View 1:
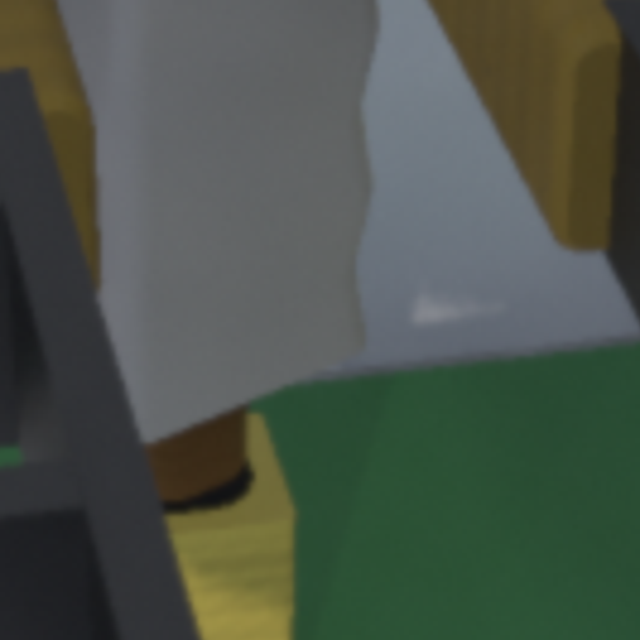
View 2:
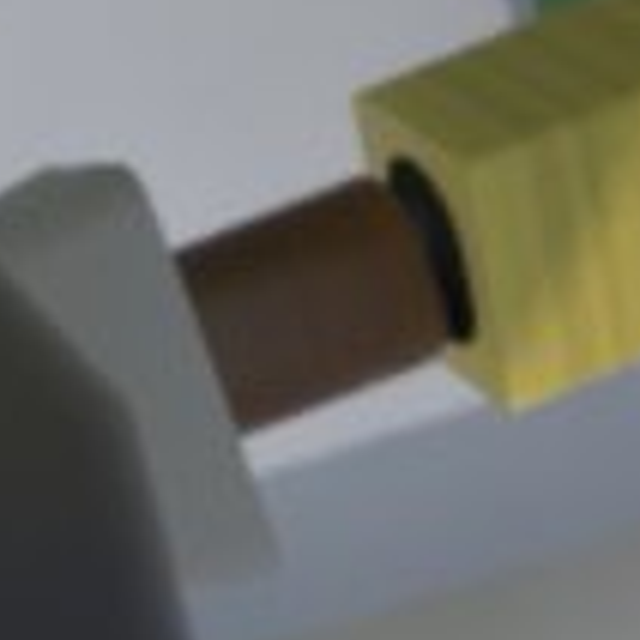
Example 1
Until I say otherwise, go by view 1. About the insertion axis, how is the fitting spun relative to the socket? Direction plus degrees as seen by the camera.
CCW 21°
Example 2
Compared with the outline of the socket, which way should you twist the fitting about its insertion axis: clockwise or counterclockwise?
Twist it clockwise.
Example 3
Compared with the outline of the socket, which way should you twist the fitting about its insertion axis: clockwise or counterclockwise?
Twist it clockwise.
